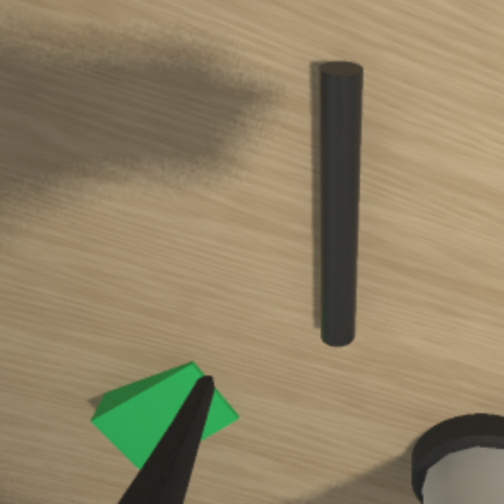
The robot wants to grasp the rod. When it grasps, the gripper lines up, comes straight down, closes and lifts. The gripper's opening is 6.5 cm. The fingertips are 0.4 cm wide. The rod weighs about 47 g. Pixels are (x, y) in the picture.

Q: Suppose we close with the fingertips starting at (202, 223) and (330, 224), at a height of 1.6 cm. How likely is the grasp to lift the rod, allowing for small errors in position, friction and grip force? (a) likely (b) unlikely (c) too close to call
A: b
